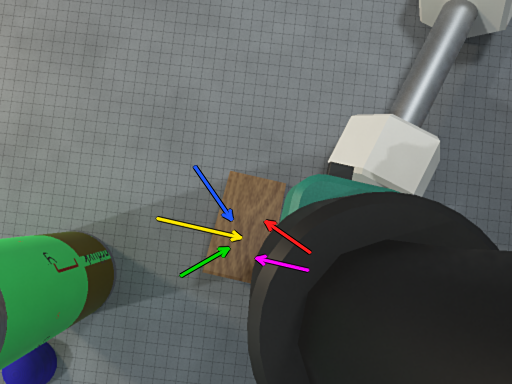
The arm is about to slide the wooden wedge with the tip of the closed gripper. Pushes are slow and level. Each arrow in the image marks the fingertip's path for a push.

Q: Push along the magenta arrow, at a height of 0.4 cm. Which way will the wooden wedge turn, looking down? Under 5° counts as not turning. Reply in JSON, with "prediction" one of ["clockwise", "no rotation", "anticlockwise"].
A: {"prediction": "clockwise"}
